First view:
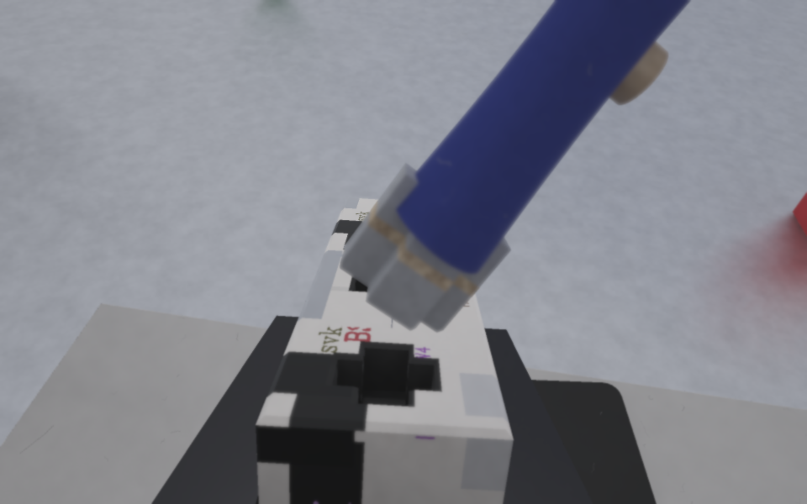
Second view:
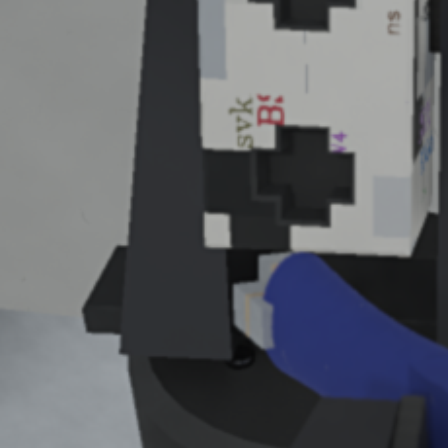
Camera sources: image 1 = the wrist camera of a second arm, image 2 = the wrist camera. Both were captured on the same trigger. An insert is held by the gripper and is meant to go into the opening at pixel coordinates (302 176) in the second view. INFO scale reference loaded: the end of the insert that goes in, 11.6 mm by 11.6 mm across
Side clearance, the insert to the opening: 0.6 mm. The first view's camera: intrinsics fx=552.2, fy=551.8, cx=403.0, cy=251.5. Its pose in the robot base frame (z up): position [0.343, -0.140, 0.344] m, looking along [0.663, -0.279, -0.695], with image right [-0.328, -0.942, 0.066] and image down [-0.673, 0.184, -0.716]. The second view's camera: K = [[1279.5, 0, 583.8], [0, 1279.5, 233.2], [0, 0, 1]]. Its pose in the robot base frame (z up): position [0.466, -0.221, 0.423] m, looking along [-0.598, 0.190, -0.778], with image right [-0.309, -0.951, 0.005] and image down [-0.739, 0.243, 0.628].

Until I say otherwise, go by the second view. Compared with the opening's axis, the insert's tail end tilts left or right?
right
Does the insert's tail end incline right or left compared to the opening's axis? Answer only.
right
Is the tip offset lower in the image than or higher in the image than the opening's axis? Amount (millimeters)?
11.5 mm lower
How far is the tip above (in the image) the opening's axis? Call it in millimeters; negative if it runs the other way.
-11.5
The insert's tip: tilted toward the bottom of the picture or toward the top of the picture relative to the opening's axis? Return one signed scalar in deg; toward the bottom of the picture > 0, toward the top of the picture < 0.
0
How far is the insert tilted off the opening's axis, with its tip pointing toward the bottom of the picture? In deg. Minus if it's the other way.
0
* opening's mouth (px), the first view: (385, 370)
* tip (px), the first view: (390, 290)
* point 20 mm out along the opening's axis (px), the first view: (394, 220)
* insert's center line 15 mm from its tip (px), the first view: (488, 165)
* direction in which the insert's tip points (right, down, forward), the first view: [-0.59, 0.76, 0.28]
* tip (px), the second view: (278, 297)
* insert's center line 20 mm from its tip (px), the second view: (342, 346)
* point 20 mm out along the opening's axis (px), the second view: (270, 215)
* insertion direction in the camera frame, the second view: [-0.02, -0.27, 0.96]
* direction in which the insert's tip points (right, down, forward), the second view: [-0.55, -0.24, 0.80]
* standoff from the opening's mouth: 16.6 mm
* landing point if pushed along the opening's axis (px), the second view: (304, 258)
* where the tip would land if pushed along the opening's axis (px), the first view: (381, 431)
